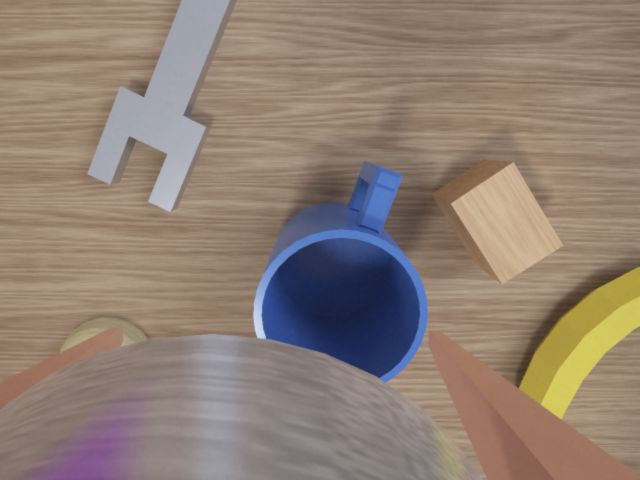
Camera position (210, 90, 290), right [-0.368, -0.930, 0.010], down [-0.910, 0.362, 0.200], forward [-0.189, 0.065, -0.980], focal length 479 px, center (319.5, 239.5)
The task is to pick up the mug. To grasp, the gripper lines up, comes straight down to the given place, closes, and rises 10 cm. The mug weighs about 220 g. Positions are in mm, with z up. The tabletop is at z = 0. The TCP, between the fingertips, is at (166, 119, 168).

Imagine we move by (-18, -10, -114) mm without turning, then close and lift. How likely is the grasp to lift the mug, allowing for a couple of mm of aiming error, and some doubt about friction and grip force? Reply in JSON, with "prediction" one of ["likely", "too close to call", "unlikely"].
{"prediction": "too close to call"}
